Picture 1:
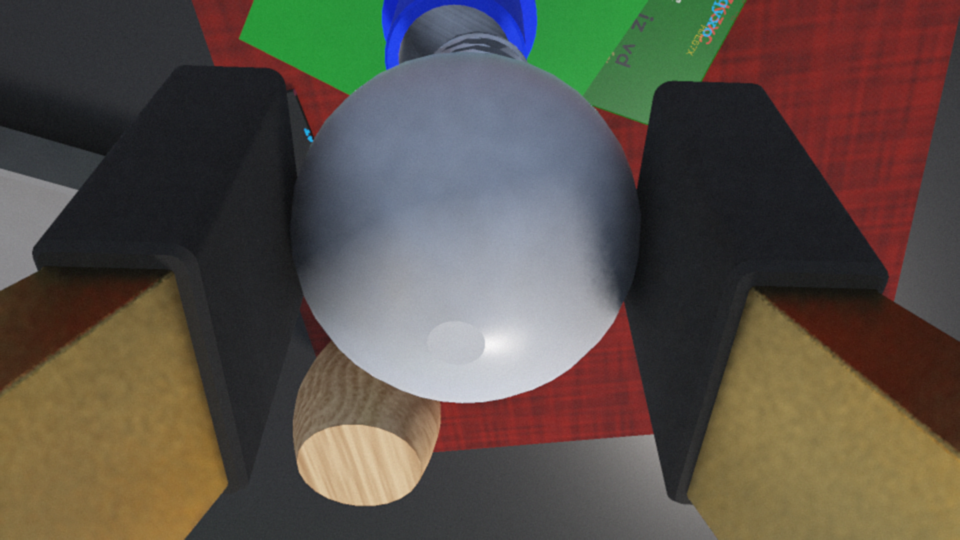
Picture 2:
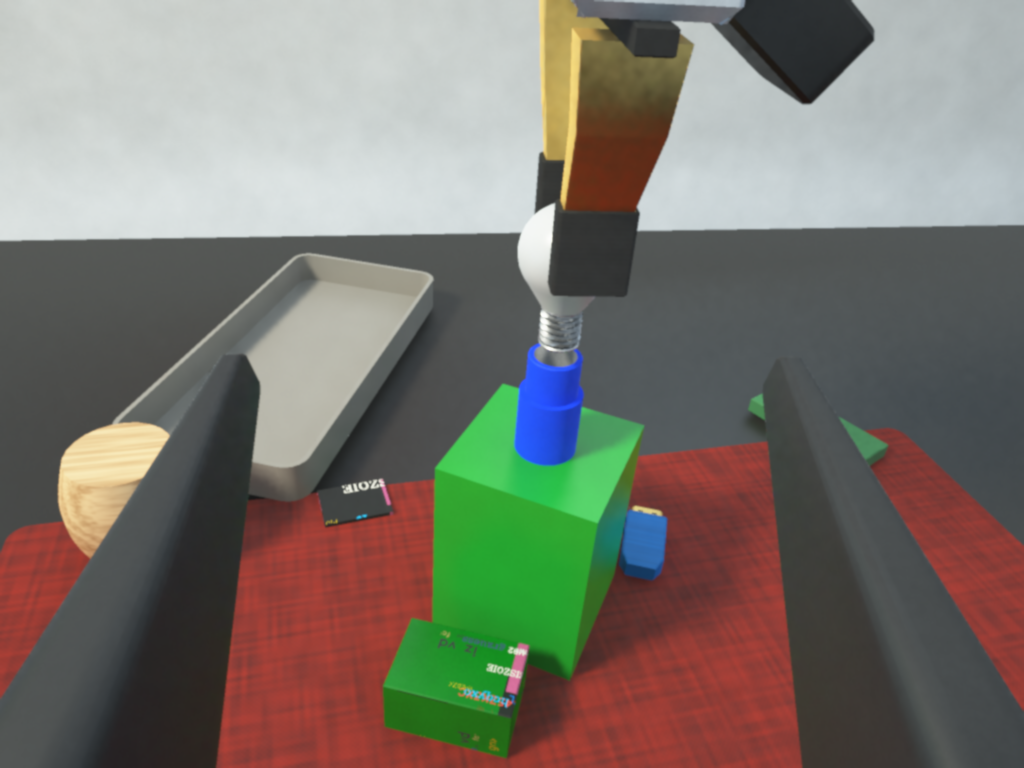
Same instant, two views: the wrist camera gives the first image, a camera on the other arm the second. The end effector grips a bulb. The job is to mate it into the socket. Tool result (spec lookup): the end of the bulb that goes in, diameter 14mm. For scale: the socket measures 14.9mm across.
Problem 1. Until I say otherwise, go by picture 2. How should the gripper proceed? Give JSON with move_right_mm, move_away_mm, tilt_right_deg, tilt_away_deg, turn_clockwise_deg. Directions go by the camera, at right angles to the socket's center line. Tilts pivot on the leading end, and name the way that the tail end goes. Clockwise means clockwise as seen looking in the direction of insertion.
{"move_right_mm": -0.5, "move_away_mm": 3.1, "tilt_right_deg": 1, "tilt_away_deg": -1, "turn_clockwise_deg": 0}
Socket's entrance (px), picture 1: (455, 62)
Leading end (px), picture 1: (478, 84)
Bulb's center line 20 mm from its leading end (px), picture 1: (471, 163)
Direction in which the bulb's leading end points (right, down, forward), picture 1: [0.03, -0.60, 0.80]
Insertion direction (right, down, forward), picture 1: [0.01, -0.59, 0.80]
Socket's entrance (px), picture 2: (555, 355)
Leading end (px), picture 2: (558, 342)
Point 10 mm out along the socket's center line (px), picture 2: (558, 329)
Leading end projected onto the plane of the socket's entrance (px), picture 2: (556, 360)
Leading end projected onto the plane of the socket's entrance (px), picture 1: (479, 63)
